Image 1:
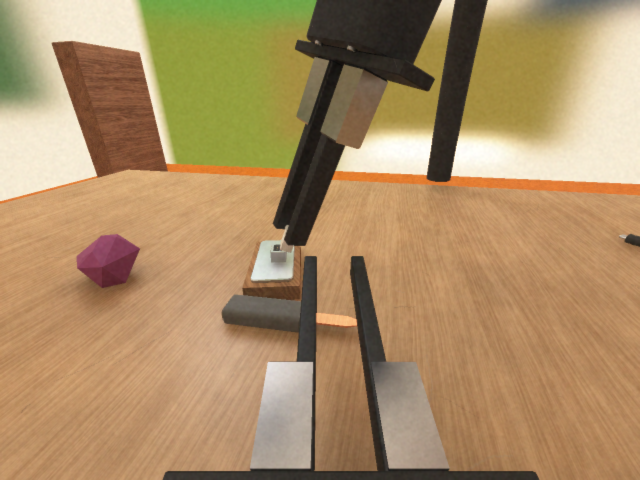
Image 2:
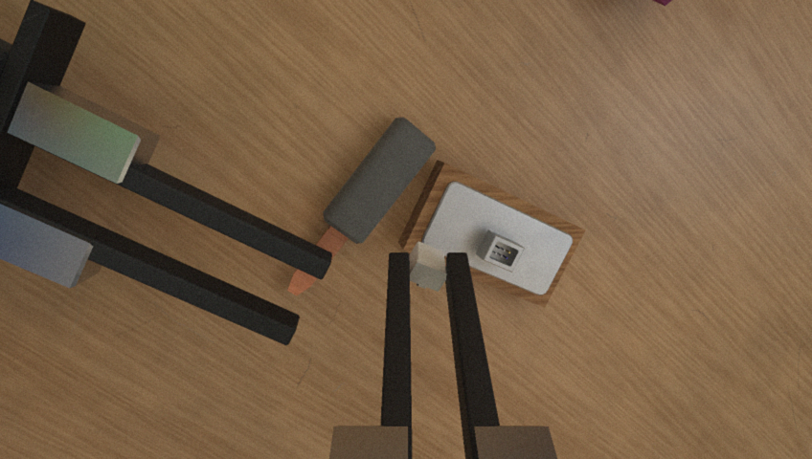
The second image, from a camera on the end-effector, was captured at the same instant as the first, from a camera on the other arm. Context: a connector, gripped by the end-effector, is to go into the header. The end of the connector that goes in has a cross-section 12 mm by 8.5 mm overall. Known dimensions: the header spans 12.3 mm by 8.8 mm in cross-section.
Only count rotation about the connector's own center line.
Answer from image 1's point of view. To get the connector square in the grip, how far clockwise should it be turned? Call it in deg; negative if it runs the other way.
-26.0
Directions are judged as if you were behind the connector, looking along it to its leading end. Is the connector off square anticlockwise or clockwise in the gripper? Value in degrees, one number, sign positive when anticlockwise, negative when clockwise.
-26.0
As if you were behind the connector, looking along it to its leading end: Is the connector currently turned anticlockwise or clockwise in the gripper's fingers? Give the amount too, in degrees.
26.0° clockwise
